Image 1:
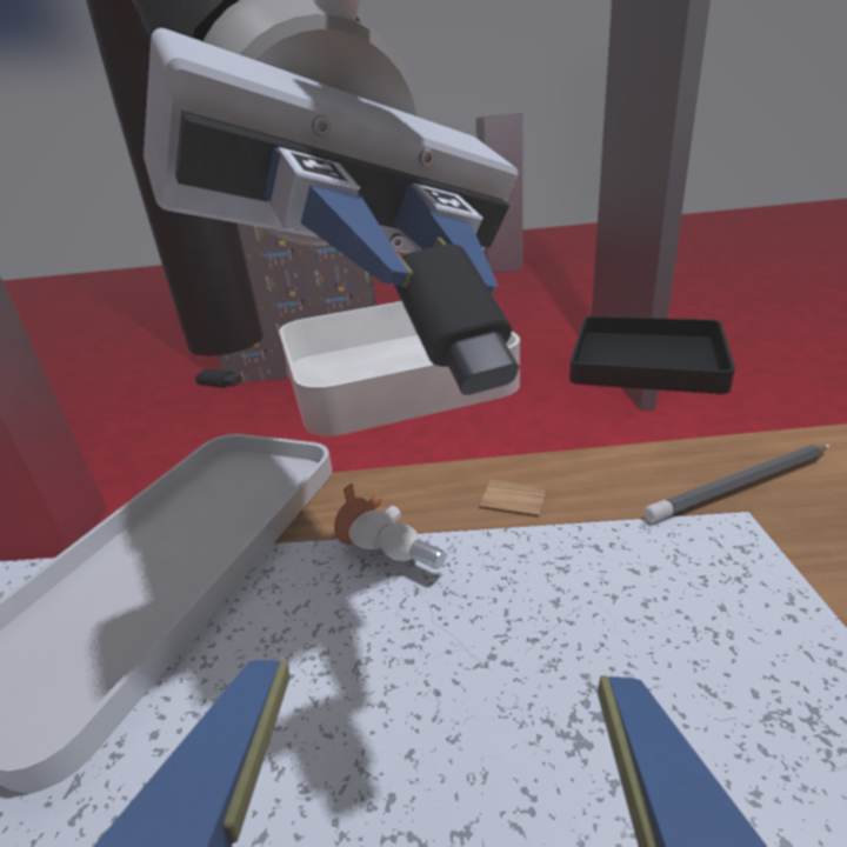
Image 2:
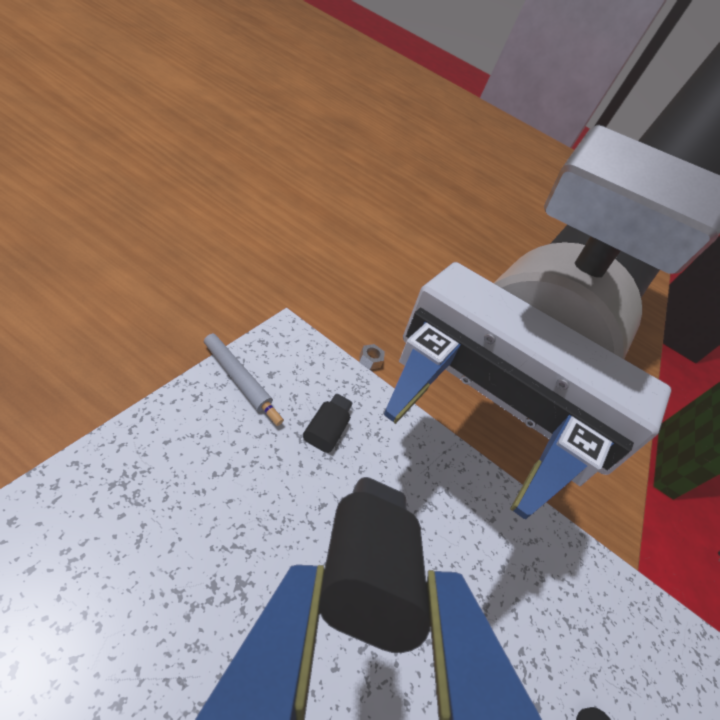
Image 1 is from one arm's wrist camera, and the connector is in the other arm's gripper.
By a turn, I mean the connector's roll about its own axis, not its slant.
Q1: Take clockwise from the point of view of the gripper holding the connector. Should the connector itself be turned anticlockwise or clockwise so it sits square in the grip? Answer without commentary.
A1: Anticlockwise
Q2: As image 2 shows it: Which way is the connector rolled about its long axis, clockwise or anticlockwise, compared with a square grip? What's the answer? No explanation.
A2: Clockwise
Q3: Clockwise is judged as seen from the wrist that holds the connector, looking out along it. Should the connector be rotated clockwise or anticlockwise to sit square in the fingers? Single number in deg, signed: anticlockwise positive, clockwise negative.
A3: 24.5
